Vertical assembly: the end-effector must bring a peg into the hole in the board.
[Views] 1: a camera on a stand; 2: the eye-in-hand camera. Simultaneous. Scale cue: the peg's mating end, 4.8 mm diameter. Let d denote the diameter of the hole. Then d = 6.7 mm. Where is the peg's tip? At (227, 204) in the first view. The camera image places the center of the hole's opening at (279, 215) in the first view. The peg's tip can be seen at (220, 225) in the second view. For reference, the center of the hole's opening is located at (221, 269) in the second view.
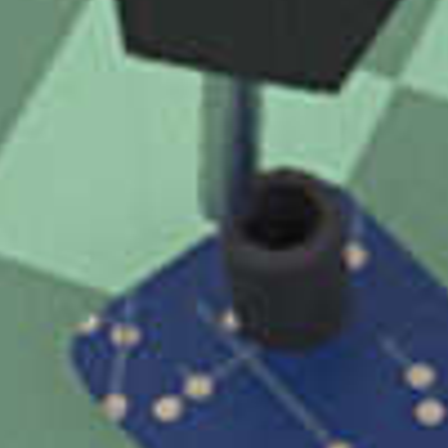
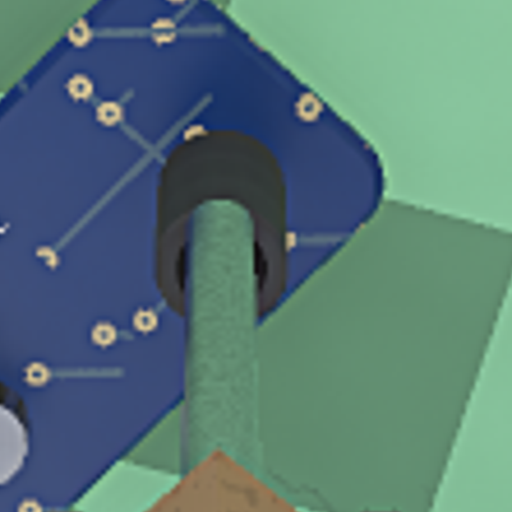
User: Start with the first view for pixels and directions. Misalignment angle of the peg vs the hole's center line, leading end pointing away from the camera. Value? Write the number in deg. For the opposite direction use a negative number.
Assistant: 2

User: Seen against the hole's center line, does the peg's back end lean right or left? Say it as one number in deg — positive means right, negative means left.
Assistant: 6

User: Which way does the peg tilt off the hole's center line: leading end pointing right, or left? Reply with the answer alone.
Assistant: left

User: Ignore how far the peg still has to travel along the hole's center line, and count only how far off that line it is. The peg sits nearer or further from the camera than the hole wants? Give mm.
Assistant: Further, 1.0 mm.

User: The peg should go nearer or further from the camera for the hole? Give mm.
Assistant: Nearer, 1.0 mm.

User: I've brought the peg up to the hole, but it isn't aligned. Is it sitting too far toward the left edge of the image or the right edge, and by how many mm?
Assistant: The left edge, 3.9 mm

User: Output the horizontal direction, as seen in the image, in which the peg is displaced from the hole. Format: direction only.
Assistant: left
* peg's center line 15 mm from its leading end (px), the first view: (232, 96)
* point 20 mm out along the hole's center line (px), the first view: (258, 68)
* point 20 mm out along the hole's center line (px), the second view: (221, 421)
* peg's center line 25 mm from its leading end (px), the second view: (221, 458)
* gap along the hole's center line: 1.1 mm
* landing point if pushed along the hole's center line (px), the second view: (220, 218)
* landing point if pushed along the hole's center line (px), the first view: (229, 212)

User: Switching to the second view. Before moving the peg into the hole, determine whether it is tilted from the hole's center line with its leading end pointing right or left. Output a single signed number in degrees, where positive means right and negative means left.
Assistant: 0
